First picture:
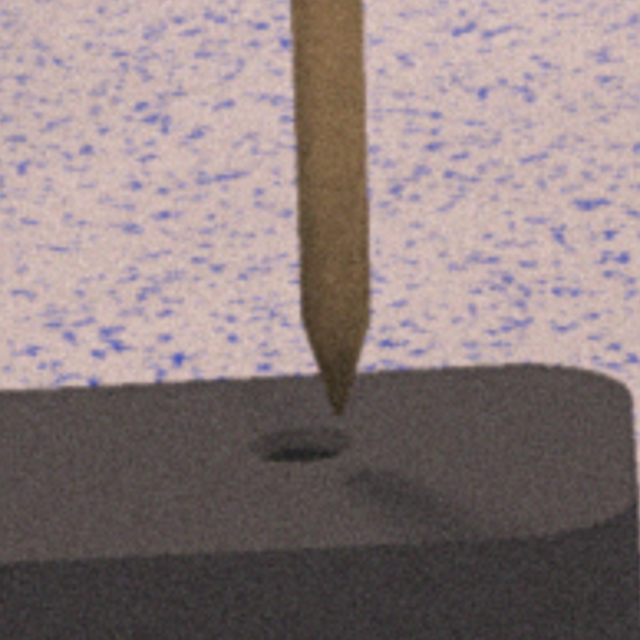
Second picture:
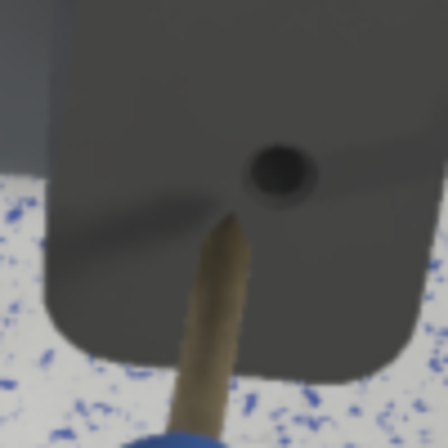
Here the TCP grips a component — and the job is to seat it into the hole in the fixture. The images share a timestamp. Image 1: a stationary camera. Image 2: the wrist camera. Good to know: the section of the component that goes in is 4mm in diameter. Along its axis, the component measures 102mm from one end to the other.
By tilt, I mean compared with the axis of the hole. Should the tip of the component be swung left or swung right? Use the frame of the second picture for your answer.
It should be swung left.
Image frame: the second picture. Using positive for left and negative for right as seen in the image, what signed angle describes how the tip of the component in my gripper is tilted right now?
-7°
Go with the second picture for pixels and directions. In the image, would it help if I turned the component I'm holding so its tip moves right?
No
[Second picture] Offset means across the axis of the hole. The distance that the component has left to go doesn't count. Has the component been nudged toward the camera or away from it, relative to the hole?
Away from it
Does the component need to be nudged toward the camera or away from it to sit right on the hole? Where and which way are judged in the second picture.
Toward it
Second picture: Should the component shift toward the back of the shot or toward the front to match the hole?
Toward the front
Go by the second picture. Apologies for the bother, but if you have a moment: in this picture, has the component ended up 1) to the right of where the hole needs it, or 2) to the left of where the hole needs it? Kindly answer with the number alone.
2
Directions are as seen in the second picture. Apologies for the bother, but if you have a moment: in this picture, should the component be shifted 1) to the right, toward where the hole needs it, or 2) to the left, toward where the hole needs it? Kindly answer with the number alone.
1
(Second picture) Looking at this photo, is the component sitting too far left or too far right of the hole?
It's sitting too far left.
